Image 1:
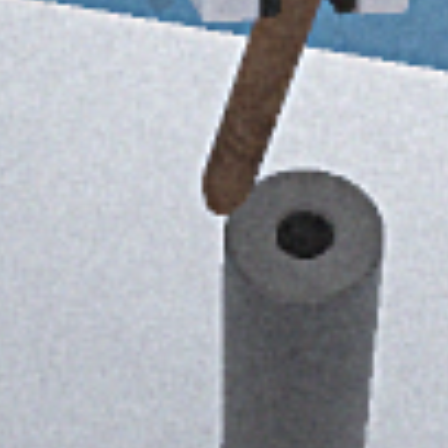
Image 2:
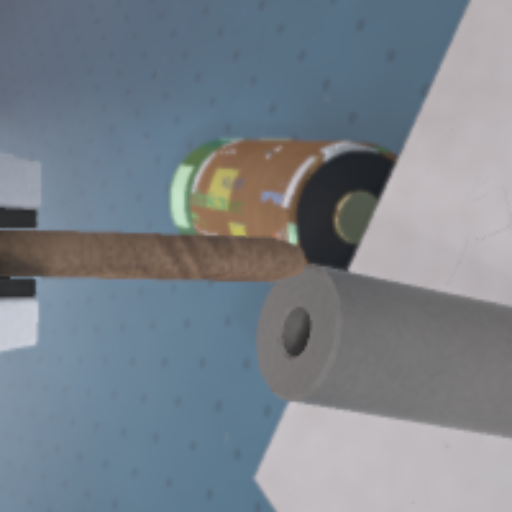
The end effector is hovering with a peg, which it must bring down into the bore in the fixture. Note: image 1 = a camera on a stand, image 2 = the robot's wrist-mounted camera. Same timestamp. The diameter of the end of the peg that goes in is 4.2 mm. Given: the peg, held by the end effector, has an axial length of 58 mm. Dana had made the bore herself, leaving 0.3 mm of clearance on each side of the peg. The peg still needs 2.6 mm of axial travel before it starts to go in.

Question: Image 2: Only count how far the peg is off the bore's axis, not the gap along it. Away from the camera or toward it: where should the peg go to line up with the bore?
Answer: Away from it
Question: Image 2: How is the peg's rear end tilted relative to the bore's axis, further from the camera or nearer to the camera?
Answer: further
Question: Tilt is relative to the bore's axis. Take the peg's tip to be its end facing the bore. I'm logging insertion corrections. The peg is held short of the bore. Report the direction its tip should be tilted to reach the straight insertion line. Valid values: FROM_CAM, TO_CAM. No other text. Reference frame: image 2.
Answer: FROM_CAM
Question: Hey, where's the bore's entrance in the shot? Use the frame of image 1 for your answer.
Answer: (304, 232)
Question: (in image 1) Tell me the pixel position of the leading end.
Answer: (221, 201)
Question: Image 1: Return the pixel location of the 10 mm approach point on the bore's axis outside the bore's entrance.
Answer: (308, 161)
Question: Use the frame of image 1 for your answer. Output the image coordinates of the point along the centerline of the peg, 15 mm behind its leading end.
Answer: (256, 99)
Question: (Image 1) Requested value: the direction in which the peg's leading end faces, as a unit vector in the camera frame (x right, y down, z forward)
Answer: [-0.27, 0.61, 0.74]
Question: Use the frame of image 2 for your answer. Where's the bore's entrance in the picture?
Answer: (293, 330)
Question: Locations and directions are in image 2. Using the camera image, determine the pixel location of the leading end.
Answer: (297, 260)
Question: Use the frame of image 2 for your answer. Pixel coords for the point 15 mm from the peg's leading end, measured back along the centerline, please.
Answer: (140, 256)
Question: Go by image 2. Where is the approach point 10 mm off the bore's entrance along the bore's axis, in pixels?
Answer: (198, 313)
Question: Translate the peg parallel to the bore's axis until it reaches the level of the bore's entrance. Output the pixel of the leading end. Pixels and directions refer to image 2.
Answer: (321, 265)
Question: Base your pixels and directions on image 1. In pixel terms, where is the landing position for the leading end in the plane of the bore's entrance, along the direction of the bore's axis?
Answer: (220, 218)
